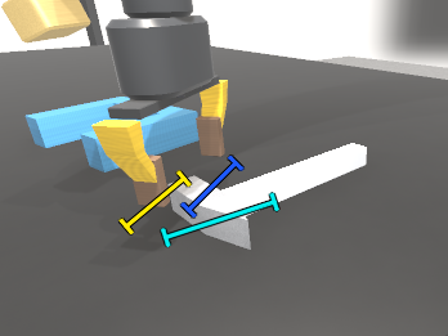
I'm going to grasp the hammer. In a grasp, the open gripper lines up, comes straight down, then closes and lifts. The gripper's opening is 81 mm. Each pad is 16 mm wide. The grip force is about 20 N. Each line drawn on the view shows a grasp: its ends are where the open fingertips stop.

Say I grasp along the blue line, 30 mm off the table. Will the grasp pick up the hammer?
No
